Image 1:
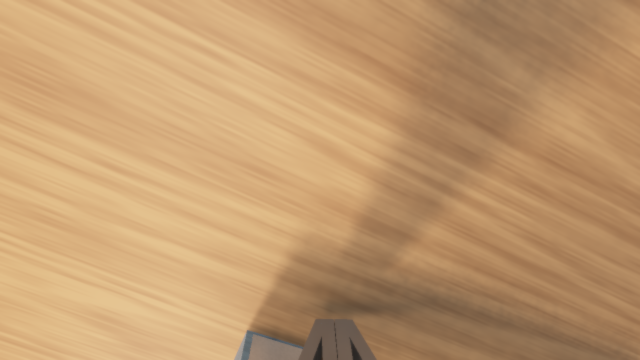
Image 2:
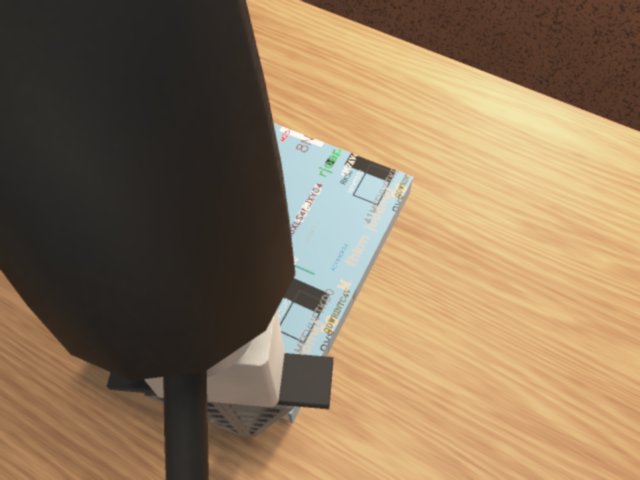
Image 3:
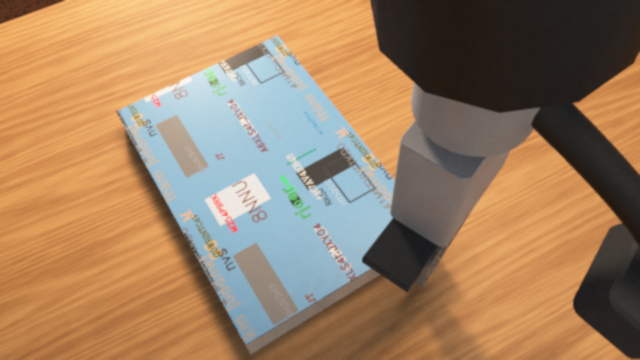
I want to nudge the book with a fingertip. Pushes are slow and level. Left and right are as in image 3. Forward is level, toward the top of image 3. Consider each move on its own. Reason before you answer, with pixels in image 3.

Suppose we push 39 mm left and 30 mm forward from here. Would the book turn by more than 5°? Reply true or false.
Center of mass: (265, 174)
Path: (421, 277) to (352, 232)
The line of the push goes through the center of mass.
That leaves almost no lever to turn it.
Answer: false

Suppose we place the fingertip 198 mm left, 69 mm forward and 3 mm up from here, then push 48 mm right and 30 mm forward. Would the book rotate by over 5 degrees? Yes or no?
Center of mass: (265, 174)
Path: (104, 179) to (183, 140)
Looking along the push, its line passes 53 mm left of the center of mass.
Pushing on the left turns it clockwise.
Answer: Yes

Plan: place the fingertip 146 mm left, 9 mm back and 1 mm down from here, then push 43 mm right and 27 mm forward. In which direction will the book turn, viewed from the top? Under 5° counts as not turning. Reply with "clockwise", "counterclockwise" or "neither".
Center of mass: (265, 174)
Path: (170, 295) to (246, 251)
Looking along the push, its line passes 40 mm right of the center of mass.
Pushing on the right turns it counterclockwise.
Answer: counterclockwise

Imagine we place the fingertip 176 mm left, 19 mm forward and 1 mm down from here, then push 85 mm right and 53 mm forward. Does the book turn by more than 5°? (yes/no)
Center of mass: (265, 174)
Path: (127, 252) to (270, 176)
Looking along the push, its line passes 1 mm right of the center of mass.
That leaves almost no lever to turn it.
Answer: no

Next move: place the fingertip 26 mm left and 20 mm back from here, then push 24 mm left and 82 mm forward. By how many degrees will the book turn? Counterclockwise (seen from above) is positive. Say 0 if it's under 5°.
Center of mass: (265, 174)
Path: (378, 311) to (334, 186)
Looking along the push, its line passes 40 mm right of the center of mass.
Pushing on the right turns it counterclockwise.
Answer: 20

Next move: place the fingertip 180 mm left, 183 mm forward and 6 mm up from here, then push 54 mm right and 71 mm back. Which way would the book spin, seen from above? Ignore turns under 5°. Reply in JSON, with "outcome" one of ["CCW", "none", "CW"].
Center of mass: (265, 174)
Path: (155, 43) to (219, 119)
Looking along the push, its line passes 1 mm right of the center of mass.
That leaves almost no lever to turn it.
Answer: {"outcome": "none"}

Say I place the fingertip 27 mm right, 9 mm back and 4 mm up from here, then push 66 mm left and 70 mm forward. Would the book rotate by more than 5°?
Center of mass: (265, 174)
Path: (471, 289) to (352, 184)
Looking along the push, its line passes 34 mm right of the center of mass.
Pushing on the right turns it counterclockwise.
Answer: Yes

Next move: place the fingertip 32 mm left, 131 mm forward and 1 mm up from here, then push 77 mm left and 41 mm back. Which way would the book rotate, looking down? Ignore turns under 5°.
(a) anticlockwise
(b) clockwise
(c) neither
Center of mass: (265, 174)
Path: (359, 99) to (245, 150)
Looking along the push, its line passes 24 mm right of the center of mass.
Pushing on the right turns it counterclockwise.
Answer: a
